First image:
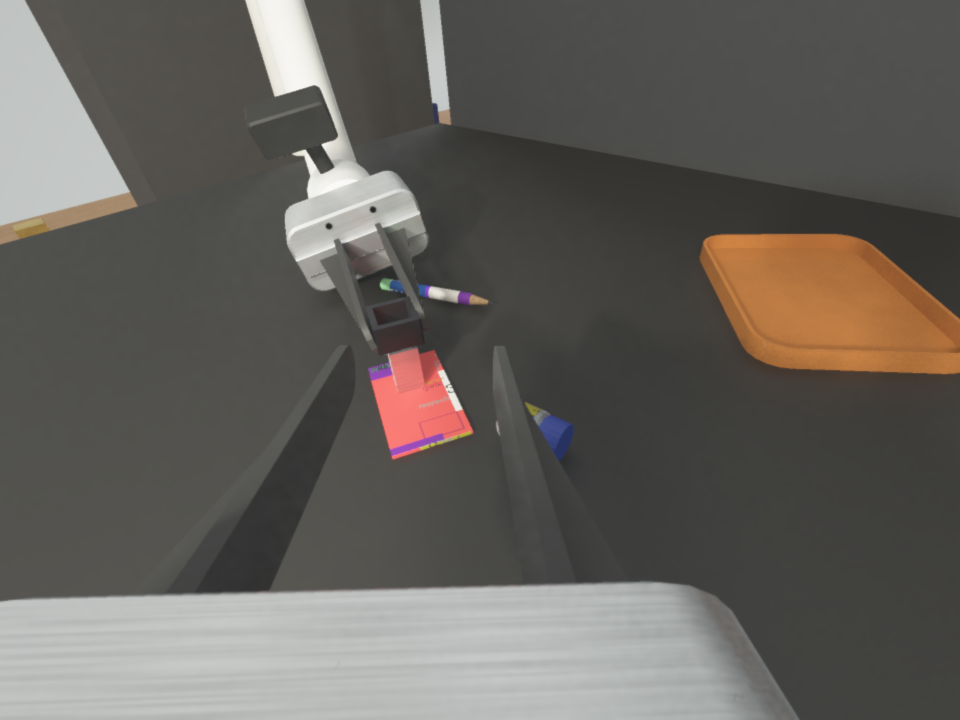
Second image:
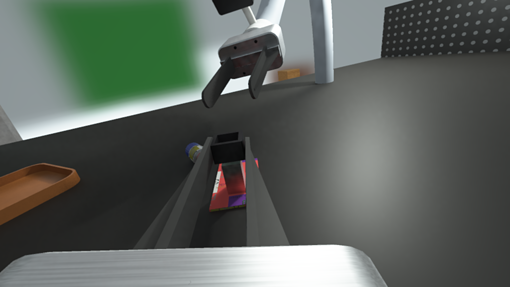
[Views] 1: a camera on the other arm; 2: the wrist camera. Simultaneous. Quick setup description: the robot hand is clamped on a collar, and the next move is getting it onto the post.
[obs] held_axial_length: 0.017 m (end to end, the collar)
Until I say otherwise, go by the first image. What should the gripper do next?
It's lined up and straight, so push it straight on.
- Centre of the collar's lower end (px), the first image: [397, 337]
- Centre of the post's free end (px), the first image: [400, 343]
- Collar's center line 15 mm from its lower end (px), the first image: [392, 315]
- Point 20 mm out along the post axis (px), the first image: [394, 315]
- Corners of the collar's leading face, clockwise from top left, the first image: [371, 331], [414, 320], [425, 344], [379, 356]
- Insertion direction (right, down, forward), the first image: [0.07, 0.77, 0.63]
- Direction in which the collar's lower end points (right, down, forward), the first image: [0.07, 0.77, 0.63]
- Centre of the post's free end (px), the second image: [231, 160]
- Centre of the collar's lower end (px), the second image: [230, 155]
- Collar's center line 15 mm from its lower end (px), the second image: [227, 139]
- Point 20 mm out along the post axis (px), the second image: [226, 139]
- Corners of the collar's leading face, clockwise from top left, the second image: [218, 151], [245, 147], [245, 160], [214, 164]
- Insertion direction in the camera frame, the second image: [0.15, 0.91, 0.40]
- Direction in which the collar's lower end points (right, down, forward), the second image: [0.15, 0.91, 0.40]
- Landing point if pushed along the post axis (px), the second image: [232, 160]
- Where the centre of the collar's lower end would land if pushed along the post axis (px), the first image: [399, 344]
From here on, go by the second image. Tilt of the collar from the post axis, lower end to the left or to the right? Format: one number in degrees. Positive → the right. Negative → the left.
0
